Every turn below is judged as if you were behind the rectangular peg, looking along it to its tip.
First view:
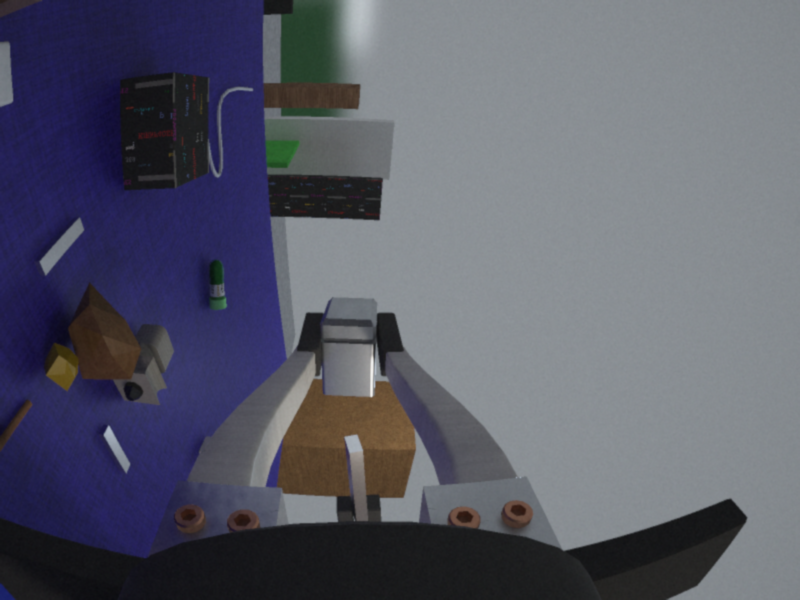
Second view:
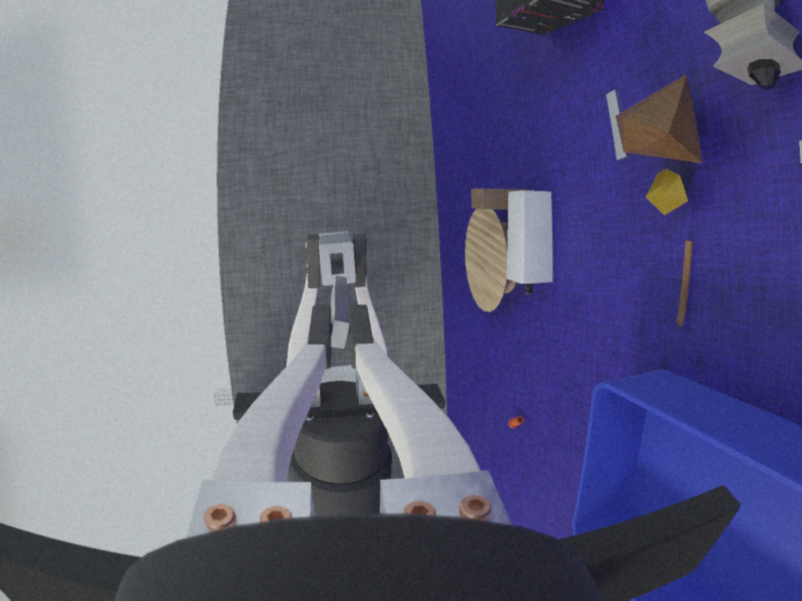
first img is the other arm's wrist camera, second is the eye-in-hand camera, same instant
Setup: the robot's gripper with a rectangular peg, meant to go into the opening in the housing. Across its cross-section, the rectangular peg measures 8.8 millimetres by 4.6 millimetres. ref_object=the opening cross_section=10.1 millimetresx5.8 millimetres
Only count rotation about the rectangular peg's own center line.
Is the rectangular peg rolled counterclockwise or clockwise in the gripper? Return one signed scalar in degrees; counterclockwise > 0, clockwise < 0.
-12
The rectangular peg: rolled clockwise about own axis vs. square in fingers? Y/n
Yes
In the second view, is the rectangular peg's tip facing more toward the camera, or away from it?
Away
